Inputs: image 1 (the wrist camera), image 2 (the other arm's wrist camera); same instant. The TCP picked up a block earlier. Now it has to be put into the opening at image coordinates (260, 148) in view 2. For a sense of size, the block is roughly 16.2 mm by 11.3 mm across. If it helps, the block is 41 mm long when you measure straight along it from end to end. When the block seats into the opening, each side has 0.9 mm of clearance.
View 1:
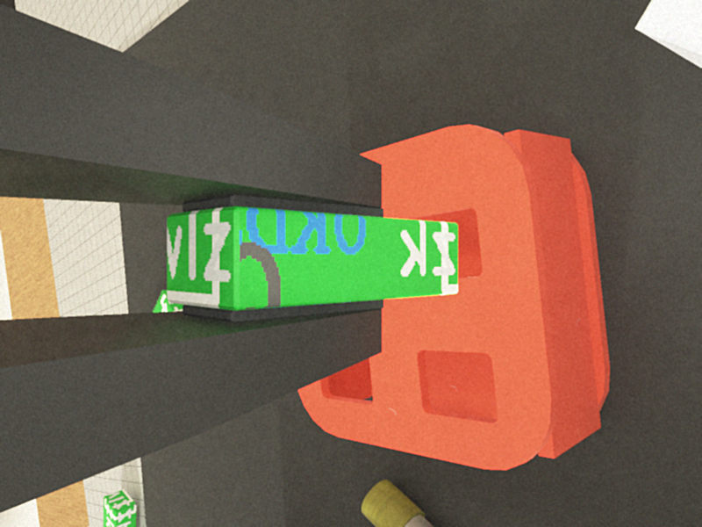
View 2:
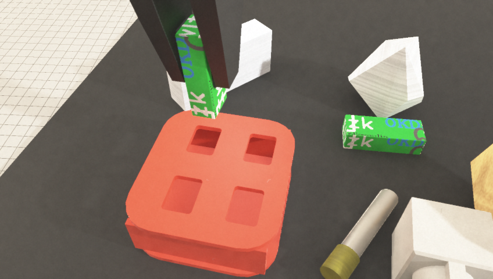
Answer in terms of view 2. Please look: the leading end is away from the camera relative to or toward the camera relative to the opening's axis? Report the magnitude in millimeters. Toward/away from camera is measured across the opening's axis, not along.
Away, 13 mm
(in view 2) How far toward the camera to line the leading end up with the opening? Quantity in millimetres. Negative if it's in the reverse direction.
+13
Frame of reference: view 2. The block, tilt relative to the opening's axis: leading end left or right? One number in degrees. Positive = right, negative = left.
+3
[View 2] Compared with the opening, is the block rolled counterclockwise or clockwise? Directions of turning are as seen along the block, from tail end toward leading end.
Clockwise
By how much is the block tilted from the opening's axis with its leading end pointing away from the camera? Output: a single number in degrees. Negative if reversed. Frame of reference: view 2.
-2
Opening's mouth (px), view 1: [455, 384]
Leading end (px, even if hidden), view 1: [419, 258]
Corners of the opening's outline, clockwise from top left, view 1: [416, 349], [491, 353], [498, 424], [422, 412]
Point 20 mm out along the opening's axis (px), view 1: [386, 410]
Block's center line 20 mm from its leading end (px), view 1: [332, 258]
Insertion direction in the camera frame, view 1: [0.72, -0.06, 0.69]
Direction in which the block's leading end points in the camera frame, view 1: [0.71, 0.00, 0.70]
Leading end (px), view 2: [210, 106]
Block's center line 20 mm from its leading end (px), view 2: [203, 70]
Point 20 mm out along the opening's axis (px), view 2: [261, 117]
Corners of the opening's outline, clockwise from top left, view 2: [250, 133], [277, 137], [270, 165], [242, 160]
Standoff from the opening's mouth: 16 mm
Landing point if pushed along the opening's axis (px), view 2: [212, 130]
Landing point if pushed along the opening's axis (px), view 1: [471, 253]
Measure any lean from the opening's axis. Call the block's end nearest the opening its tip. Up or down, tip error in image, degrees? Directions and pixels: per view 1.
Down 3°
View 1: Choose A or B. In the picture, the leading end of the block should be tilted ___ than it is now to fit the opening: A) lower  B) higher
B
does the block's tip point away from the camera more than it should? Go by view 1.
yes
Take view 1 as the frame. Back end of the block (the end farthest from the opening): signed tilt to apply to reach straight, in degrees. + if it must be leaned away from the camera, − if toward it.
2°
